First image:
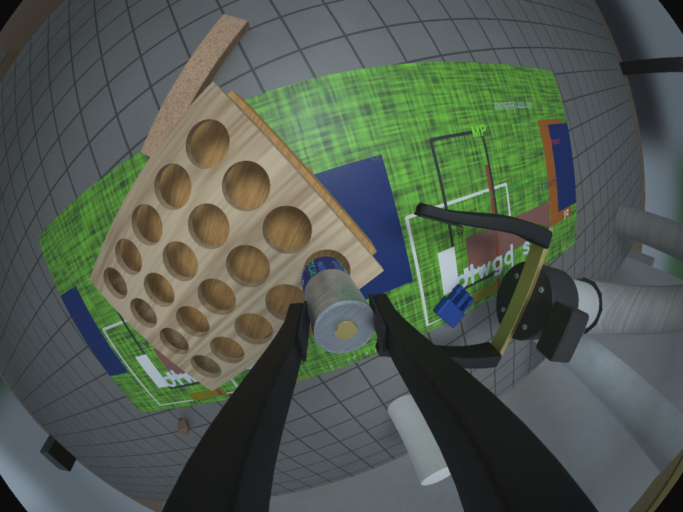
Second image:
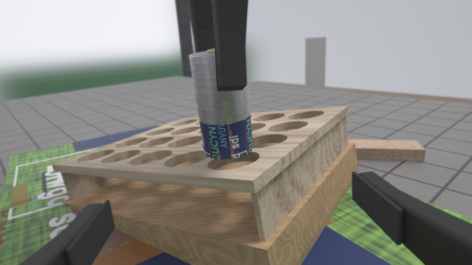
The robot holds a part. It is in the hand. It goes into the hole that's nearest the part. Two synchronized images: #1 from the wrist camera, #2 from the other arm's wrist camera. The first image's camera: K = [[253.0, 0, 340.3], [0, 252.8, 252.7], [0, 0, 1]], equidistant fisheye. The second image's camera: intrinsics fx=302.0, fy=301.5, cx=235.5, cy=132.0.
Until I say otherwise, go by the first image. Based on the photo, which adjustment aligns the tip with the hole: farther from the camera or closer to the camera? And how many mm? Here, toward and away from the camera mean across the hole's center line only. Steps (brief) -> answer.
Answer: The first image: tip at [323, 277], hole at [326, 271]
The second image: tip at [228, 149], hole at [233, 160]
Let g be the gap along the axis, d the offset away from the first image's camera, and s the offset to the right in the first image
s ≈ -1.9 mm
In the first image it looks 3.4 mm out along the axis: 0.44 g + 0.9 d + 0.01 s = 3.4
In the second image it looks 6.1 mm out along the axis: 0.95 g - 0.06 d - 0.29 s = 6.1
Solving: g = 5.9 mm, d = 0.9 mm
Answer: 0.9 mm closer
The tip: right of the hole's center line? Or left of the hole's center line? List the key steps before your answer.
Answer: Tip at [323, 277], hole at [326, 271]
Gap along the axis ≈ 5.9 mm
Pushed straight in, it lands at [323, 273]
Its miss has a component of 3.2 px left
Scale that way ≈ 1.7 px/mm
Offset = 3.2 / 1.7 = 1.9 mm
Answer: Left
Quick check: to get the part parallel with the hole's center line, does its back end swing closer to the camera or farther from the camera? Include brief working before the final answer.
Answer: Tip at [323, 277]
50 mm back along its center line: [345, 329]
If it were straight, that would be at [325, 335]
The difference has a component of 3.8 px closer to the camera
At about 1.92 px/mm, that's 3.8 / 1.92 = 2.0 mm
Its back end leans asin(2.0 / 50) = 2° that way, so its tip points farther from the camera
Answer: Farther
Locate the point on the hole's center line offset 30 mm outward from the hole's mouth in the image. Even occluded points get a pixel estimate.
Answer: [328, 298]
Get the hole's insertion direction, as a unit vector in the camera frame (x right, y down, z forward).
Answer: [-0.07, -0.37, 0.93]
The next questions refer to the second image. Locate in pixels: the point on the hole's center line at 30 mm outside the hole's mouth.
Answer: [222, 104]
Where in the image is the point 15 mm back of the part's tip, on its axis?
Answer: [225, 122]
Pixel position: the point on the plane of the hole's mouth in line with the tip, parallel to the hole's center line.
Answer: [230, 159]
